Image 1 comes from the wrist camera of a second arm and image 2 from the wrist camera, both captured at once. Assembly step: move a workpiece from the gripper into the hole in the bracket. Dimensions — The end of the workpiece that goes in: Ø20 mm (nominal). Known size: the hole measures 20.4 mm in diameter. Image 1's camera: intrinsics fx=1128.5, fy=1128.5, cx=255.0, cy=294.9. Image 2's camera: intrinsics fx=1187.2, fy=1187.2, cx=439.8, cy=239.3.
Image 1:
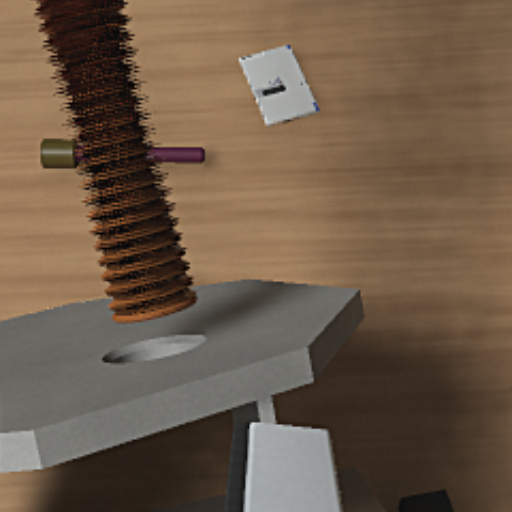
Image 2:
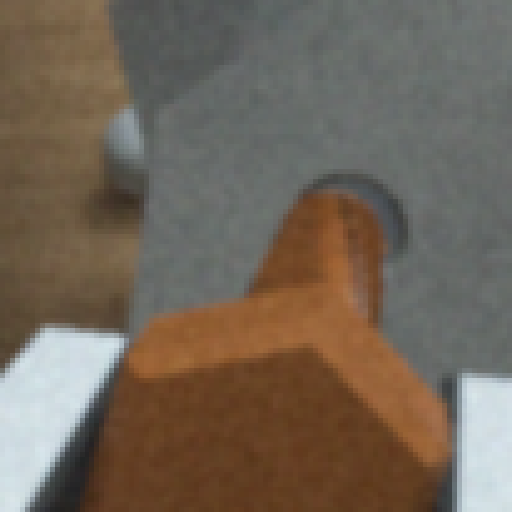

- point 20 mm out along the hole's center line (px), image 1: (136, 260)
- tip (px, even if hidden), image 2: (332, 241)
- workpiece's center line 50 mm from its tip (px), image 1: (100, 85)
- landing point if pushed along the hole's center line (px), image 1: (162, 347)
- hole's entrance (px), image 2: (346, 233)
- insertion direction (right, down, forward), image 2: [0.01, -0.22, 0.97]
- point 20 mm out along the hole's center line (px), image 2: (337, 257)
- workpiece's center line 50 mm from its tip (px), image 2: (312, 312)
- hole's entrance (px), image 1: (154, 348)

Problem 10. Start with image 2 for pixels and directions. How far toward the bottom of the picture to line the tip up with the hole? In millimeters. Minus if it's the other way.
0
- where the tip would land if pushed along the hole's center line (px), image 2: (336, 231)

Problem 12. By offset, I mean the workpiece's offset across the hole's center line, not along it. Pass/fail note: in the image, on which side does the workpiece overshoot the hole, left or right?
Left

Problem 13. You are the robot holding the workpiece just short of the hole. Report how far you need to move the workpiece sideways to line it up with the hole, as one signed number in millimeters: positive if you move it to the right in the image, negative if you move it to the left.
+2 mm

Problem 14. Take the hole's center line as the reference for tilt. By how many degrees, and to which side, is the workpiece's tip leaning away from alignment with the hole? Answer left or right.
2 degrees, left
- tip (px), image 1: (155, 311)

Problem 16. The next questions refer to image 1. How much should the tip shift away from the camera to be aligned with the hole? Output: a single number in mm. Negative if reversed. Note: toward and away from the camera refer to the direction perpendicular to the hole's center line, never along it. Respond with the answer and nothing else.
1
